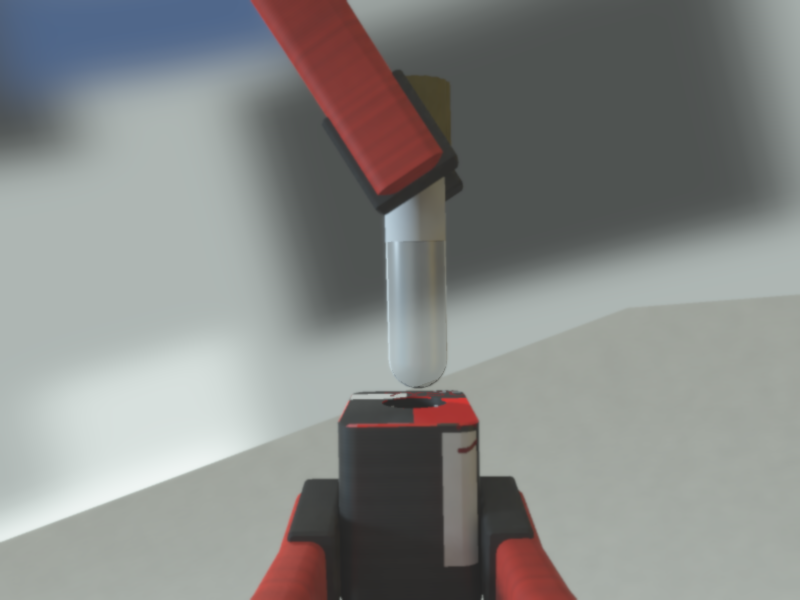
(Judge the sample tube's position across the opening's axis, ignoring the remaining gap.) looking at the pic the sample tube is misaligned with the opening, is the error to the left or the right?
to the right
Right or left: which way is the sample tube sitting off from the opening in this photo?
right
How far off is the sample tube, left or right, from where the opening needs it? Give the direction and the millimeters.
0.8 mm right
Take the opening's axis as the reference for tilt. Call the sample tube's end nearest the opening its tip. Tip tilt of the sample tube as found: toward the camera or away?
As found, the tip is tilted 3° away from the camera.
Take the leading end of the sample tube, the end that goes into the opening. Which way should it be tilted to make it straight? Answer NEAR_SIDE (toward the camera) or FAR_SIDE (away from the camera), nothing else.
NEAR_SIDE
